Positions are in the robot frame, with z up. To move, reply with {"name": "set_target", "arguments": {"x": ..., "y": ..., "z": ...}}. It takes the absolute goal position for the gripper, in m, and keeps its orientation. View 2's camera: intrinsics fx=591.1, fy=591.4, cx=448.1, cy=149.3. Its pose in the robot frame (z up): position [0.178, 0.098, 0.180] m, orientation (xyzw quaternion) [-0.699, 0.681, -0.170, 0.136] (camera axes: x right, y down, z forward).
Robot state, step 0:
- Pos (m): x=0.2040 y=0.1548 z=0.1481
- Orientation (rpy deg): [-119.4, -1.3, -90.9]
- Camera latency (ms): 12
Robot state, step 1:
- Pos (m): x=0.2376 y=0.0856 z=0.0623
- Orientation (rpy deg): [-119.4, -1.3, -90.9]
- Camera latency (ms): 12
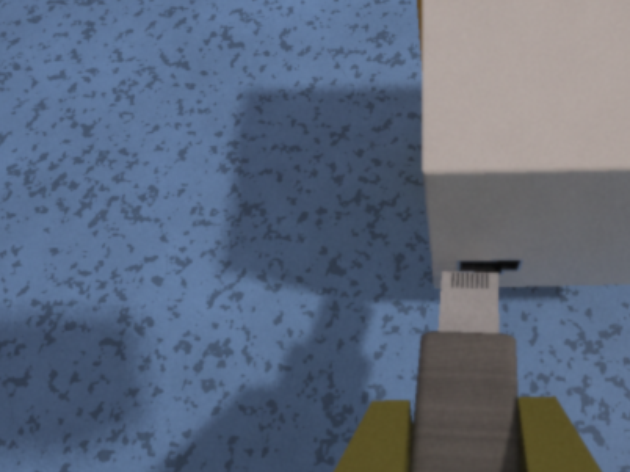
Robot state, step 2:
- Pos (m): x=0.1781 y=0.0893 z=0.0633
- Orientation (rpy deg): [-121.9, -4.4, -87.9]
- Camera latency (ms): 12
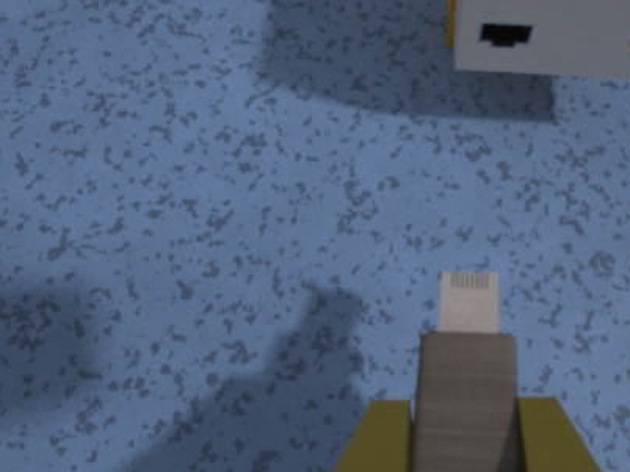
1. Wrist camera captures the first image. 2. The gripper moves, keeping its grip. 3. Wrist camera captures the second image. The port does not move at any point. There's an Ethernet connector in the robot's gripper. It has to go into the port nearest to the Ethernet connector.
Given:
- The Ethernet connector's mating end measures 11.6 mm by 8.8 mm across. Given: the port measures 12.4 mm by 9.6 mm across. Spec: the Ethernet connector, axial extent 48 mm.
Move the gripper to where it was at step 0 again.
{"name": "set_target", "arguments": {"x": 0.2040, "y": 0.1548, "z": 0.1481}}
